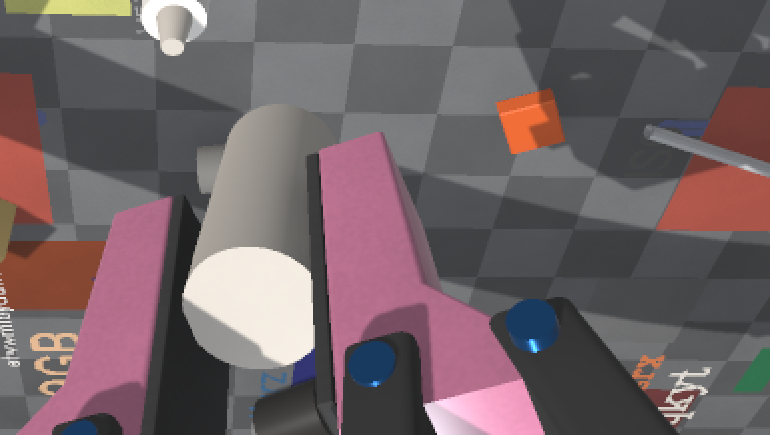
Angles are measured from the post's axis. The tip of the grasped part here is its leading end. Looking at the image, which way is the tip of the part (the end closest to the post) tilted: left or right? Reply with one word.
right
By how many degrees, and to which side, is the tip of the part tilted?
8° to the right
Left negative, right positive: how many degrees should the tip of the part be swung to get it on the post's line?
-8°
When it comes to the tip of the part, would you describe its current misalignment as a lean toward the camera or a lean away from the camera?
Away
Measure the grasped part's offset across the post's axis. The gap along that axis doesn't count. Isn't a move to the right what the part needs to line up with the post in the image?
No
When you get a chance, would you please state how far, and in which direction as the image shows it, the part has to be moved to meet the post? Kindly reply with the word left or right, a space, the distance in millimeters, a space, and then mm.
left 18.1 mm
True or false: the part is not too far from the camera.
True
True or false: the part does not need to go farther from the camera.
False
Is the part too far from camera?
No
